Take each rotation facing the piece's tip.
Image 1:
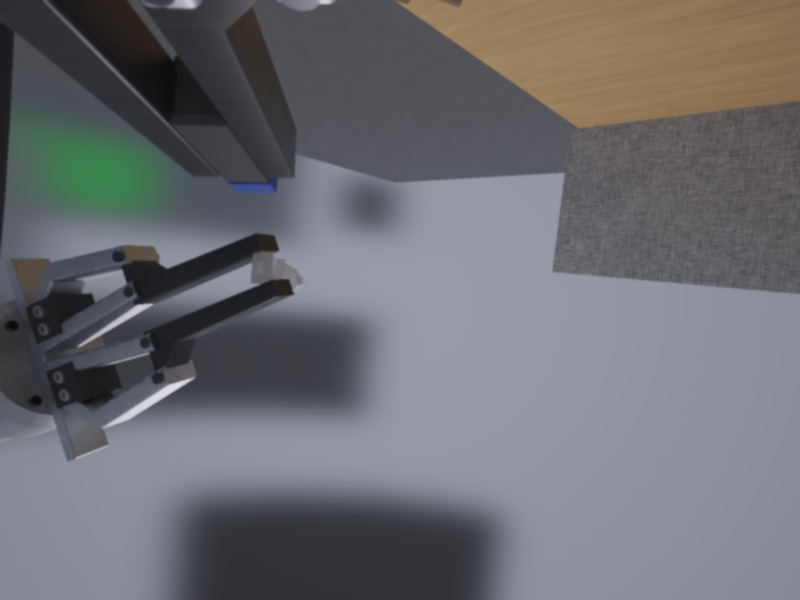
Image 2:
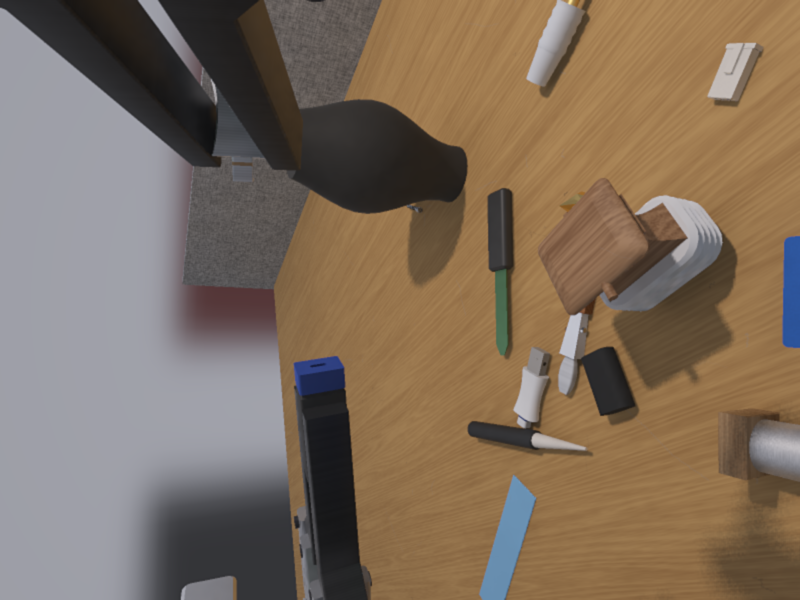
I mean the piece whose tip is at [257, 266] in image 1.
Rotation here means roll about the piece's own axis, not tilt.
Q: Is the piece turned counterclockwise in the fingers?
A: no
